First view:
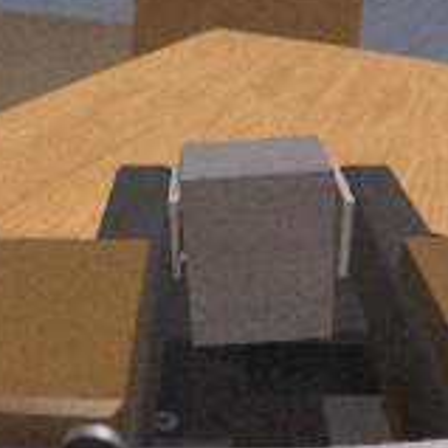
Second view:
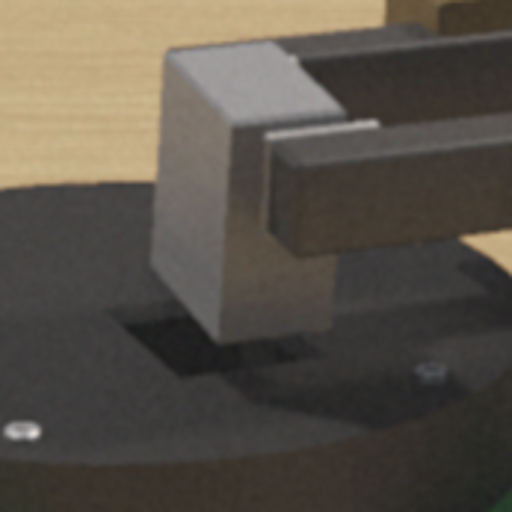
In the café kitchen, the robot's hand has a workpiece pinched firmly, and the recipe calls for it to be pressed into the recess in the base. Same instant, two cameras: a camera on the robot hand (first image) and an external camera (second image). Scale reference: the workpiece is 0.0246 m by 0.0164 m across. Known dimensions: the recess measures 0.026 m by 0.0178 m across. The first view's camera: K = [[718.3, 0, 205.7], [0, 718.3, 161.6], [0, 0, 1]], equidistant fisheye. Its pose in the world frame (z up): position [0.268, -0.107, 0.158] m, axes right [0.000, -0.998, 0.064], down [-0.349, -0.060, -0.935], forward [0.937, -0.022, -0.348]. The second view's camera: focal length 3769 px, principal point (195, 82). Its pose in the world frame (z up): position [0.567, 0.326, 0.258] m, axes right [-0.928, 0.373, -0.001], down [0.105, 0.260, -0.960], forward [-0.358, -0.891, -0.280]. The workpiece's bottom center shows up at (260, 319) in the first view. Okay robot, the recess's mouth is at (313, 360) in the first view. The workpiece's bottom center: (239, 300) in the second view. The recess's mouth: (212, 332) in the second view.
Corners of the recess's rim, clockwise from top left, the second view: (119, 311), (235, 296), (308, 354), (187, 371)
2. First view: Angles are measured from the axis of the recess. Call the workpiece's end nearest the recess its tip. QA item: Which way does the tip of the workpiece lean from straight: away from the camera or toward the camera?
The tip leans 2° away from the camera.
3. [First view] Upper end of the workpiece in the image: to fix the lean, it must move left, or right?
right
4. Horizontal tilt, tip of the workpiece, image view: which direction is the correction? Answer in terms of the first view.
Left
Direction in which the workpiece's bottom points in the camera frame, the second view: [-0.05, 0.92, 0.39]
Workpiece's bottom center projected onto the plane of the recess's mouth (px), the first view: (255, 356)
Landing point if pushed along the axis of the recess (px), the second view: (239, 359)
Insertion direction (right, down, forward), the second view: [0.00, 0.96, 0.28]
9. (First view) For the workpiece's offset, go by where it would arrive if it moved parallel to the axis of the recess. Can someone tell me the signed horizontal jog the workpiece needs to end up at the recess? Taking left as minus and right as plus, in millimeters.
+11 mm
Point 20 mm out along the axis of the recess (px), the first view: (327, 270)
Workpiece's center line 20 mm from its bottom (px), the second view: (247, 166)
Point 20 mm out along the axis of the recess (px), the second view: (212, 196)
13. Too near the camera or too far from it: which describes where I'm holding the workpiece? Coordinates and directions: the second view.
Too near the camera.
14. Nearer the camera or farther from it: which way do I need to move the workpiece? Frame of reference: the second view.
Farther from it.
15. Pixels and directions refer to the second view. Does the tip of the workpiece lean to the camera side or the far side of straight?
It leans to the far side, by 7°.
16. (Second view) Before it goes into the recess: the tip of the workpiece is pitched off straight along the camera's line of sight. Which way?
Away from the lens
